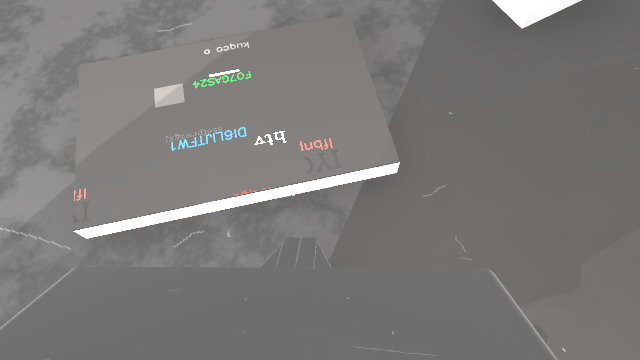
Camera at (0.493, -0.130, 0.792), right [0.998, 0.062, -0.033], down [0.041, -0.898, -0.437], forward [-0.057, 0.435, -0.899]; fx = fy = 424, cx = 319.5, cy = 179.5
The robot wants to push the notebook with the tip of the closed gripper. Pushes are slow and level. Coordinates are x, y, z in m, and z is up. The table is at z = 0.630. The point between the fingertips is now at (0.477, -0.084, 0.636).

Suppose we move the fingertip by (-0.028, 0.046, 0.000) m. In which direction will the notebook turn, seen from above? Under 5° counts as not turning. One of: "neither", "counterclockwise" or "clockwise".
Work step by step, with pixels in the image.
The push goes from (300, 249) to (245, 142).
In the image, it goes mostly up.
The center of mass is at (230, 116).
The push's line passes through the center of mass.
Pushing up, through the center of mass, slides it with almost no turn.
Answer: neither
